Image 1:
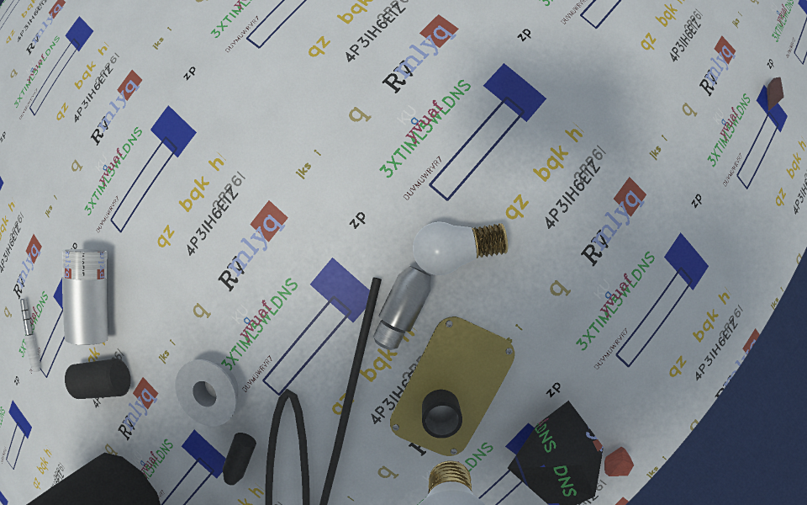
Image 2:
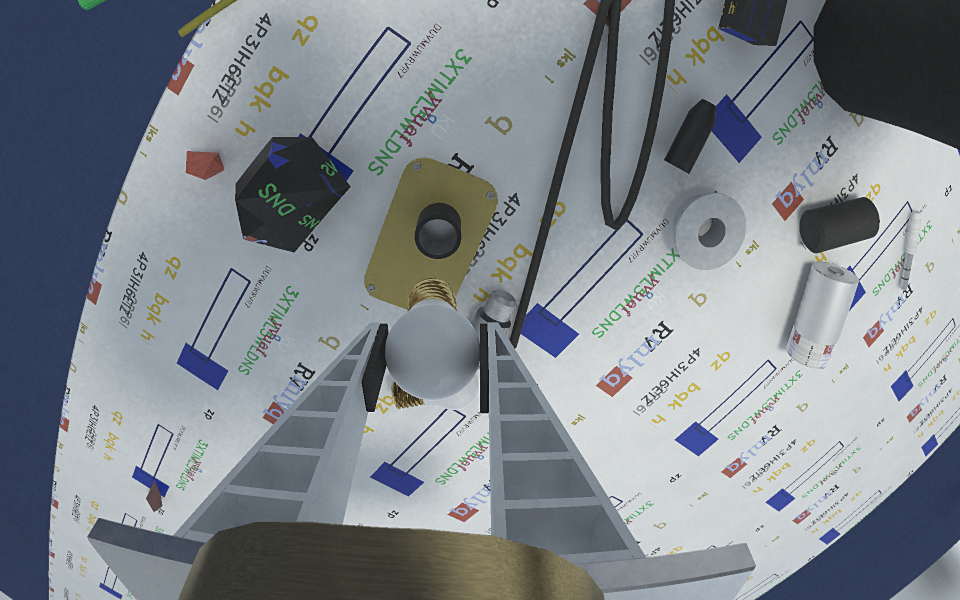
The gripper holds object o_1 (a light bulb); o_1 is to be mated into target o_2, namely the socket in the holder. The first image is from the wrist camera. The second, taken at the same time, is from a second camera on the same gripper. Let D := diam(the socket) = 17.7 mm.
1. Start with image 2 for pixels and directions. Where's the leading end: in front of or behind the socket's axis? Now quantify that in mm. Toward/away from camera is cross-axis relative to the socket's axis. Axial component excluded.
0.9 mm behind

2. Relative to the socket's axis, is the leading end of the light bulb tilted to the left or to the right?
Left

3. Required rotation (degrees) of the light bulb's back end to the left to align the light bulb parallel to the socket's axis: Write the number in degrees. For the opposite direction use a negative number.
2
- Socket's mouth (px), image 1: [442, 420]
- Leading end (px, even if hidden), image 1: [449, 477]
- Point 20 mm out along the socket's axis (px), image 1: [444, 436]
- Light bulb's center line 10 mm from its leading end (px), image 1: [450, 490]
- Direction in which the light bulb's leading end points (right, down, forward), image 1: [0.08, -0.02, 1.00]
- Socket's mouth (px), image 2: [437, 237]
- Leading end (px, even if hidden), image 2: [432, 298]
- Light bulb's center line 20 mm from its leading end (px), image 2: [432, 326]
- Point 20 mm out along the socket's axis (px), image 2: [436, 253]
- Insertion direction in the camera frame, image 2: [-0.04, -0.46, 0.89]
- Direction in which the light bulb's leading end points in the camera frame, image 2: [-0.09, -0.45, 0.89]
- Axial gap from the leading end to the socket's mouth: 60.7 mm
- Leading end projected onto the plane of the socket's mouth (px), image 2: [437, 239]
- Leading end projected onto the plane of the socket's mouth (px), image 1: [442, 419]

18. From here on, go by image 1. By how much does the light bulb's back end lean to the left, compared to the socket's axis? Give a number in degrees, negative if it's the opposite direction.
3

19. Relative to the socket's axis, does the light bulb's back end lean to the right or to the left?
Left
